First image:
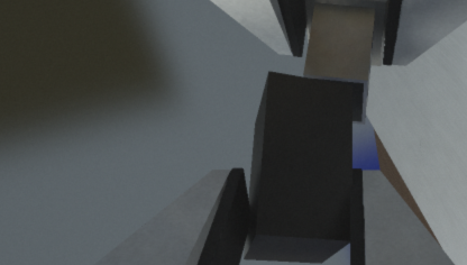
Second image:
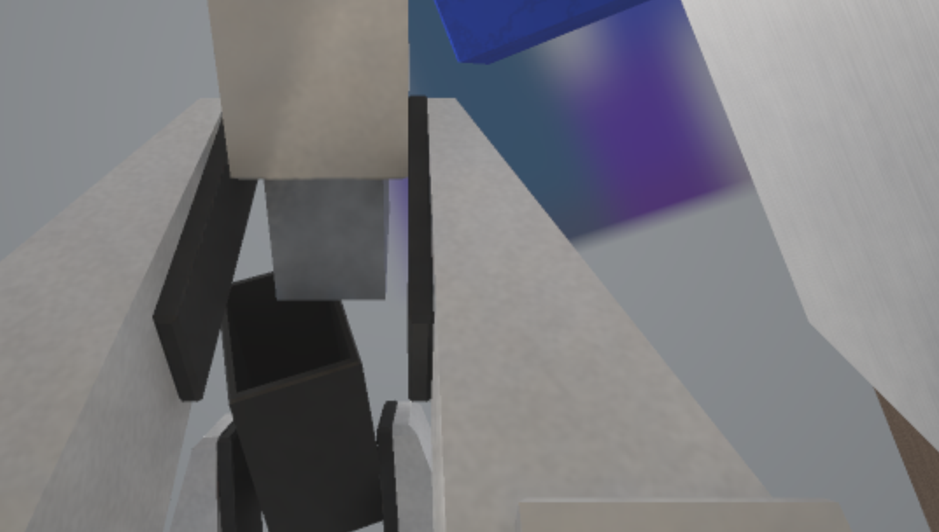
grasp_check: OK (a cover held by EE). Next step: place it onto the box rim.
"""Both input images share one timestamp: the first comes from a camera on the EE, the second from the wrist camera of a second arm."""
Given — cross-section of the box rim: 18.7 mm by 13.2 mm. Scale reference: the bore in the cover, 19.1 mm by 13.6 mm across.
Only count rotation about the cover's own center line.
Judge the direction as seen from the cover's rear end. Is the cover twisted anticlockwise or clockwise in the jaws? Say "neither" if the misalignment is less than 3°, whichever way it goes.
Clockwise
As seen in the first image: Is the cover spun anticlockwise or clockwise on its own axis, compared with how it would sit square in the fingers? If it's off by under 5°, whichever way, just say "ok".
Clockwise
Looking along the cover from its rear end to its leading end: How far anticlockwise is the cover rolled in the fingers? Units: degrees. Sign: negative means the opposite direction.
-17
